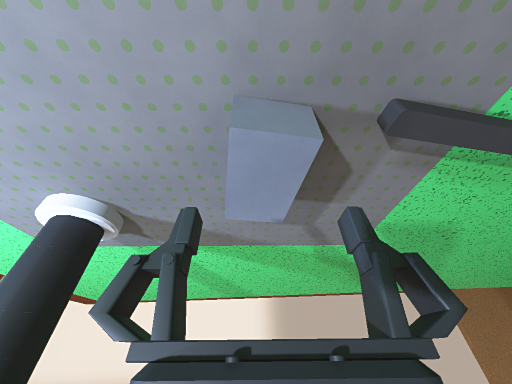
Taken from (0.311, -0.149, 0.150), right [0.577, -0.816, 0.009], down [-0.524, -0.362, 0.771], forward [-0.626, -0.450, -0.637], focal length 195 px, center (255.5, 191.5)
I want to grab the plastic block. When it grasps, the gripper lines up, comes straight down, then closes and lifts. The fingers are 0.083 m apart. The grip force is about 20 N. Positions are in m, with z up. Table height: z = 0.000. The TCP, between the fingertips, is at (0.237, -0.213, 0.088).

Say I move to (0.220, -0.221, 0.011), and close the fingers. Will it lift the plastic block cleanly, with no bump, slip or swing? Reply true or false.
true

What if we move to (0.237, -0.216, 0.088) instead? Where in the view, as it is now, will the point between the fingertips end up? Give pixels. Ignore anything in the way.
(275, 216)

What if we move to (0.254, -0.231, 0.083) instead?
(313, 204)

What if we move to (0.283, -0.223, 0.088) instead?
(350, 176)

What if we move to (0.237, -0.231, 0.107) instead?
(297, 253)

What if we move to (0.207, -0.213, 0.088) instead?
(243, 234)

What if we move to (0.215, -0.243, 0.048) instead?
(279, 198)

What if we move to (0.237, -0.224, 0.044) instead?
(278, 170)

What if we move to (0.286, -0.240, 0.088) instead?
(375, 186)
